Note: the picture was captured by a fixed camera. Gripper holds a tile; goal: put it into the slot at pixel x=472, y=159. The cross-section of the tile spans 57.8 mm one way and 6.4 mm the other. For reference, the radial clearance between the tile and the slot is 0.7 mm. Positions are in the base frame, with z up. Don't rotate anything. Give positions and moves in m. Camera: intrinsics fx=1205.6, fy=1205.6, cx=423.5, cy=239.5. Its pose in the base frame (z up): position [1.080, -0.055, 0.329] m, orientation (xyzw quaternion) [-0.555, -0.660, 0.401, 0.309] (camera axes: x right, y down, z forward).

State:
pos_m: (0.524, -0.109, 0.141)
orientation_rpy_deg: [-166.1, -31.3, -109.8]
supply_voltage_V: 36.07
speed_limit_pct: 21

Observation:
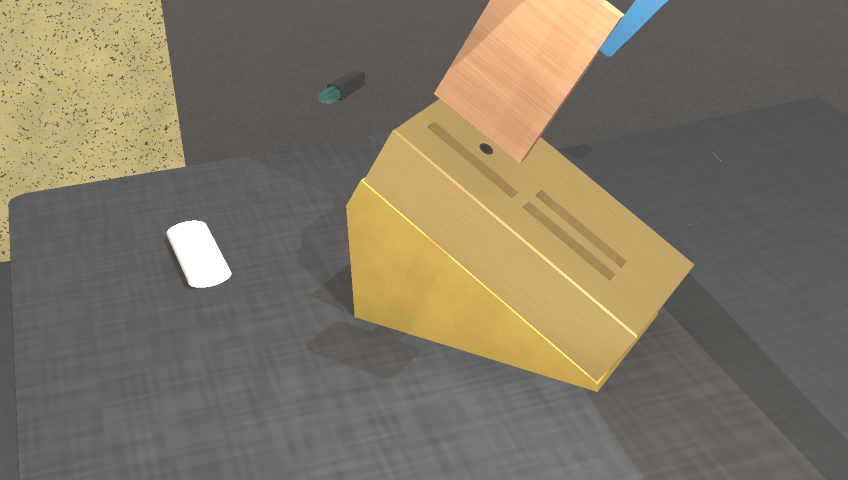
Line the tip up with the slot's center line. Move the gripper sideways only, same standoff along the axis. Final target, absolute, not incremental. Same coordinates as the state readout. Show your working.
Now at (0.524, -0.109, 0.141)
Move by (0.000, 0.006, -0.003)
x: 0.524 + 0.000 = 0.524
y: -0.109 + 0.006 = -0.103
z: 0.141 - 0.003 = 0.138
Answer: (0.524, -0.103, 0.138)
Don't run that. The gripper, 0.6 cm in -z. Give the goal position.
(0.524, -0.109, 0.135)
